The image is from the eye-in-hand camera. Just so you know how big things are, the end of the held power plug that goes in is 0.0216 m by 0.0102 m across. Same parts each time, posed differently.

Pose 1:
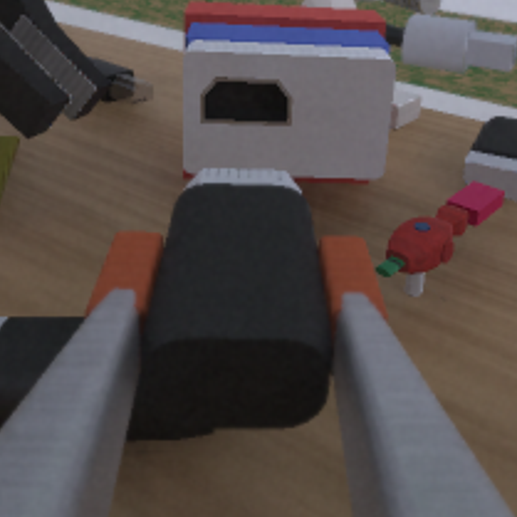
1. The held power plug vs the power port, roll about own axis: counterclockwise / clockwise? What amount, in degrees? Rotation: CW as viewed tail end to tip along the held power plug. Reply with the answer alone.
0 degrees
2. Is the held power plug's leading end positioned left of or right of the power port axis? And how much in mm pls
0.0 mm
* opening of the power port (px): [246, 101]
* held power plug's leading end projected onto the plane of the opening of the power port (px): [246, 101]
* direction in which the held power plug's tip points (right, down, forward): [-0.06, -0.35, 0.94]

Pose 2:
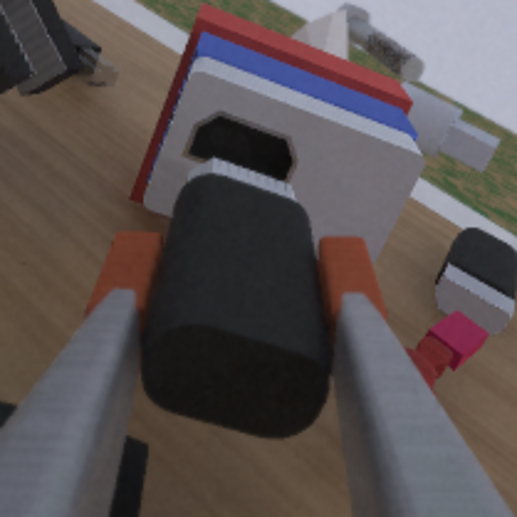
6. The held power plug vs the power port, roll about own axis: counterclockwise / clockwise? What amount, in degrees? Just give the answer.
0 degrees
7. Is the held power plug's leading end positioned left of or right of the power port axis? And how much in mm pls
0.0 mm
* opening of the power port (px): [244, 149]
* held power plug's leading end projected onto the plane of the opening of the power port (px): [244, 149]
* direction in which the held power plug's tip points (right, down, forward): [-0.06, -0.34, 0.94]
